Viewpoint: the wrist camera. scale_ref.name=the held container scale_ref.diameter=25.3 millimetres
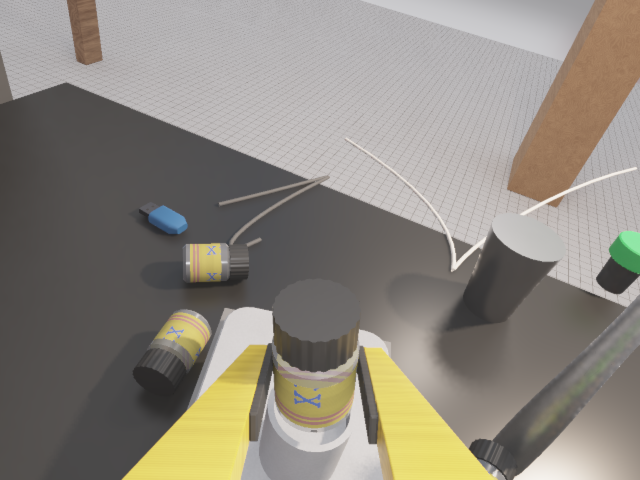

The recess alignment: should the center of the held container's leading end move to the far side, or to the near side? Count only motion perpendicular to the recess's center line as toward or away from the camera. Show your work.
Leading end at [314, 399], recess at [312, 406]
Gap along the axis ≈ 8.7 mm
Pushed straight in, it lands at [309, 413]
Its miss has a component of 7.1 px to the near side
Scale that way ≈ 2.7 px/mm
Offset = 7.1 / 2.7 = 2.6 mm
Answer: far side
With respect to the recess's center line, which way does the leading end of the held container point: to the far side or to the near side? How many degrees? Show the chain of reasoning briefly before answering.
If it were straight, the held container would be seen about 32° from end-on
It's seen about 34° from end-on
Its top leans 34 - 32 = 2° to the far side, so its leading end points to the near side
Answer: 2 deg to the near side
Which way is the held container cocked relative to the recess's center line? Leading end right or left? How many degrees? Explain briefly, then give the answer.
Leading end at [314, 399]
30 mm back along its center line: [315, 337]
If it were straight, that would be at [332, 343]
The difference has a component of 17.3 px left
At about 3.53 px/mm, that's 17.3 / 3.53 = 4.9 mm
Its top leans asin(4.9 / 30) = 9° that way, so its leading end points right
Answer: 9 deg right
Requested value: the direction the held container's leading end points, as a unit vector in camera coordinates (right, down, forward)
[-0.02, 0.80, 0.60]
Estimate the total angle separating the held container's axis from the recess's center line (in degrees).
9
